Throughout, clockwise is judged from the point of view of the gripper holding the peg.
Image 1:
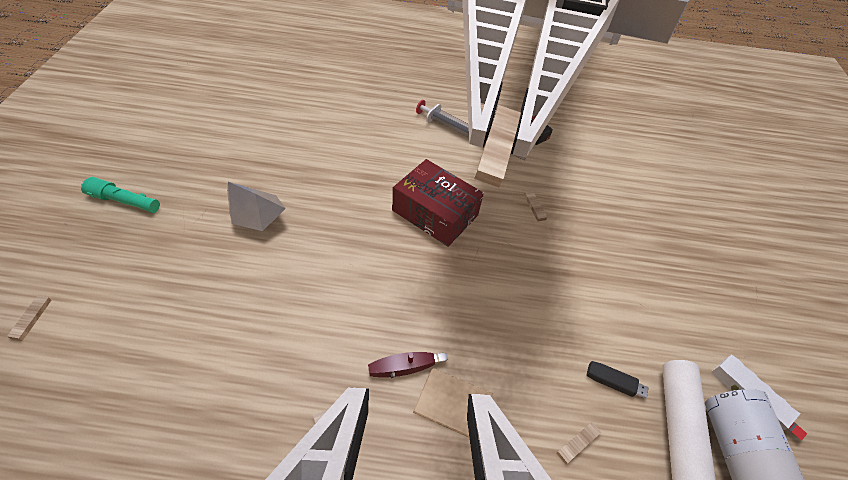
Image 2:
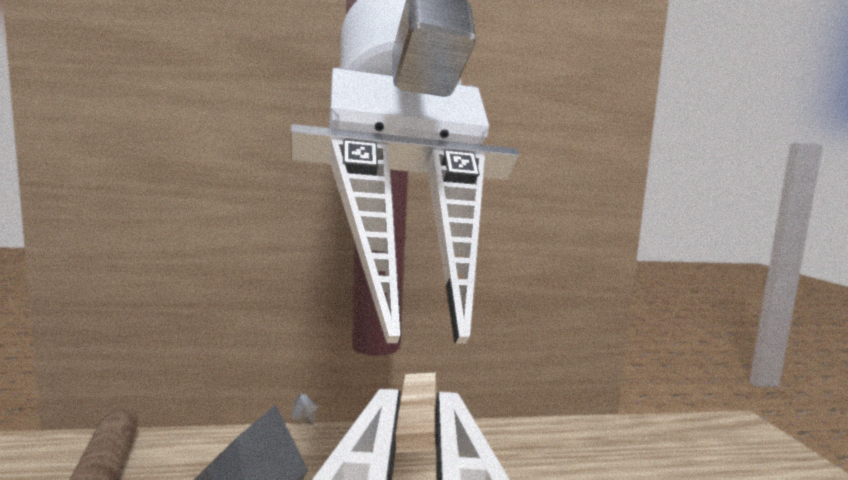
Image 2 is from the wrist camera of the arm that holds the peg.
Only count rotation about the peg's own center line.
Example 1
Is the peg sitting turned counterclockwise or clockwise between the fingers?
counterclockwise

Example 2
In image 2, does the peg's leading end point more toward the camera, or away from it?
away

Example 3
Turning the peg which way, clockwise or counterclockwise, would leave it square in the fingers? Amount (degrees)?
7° clockwise
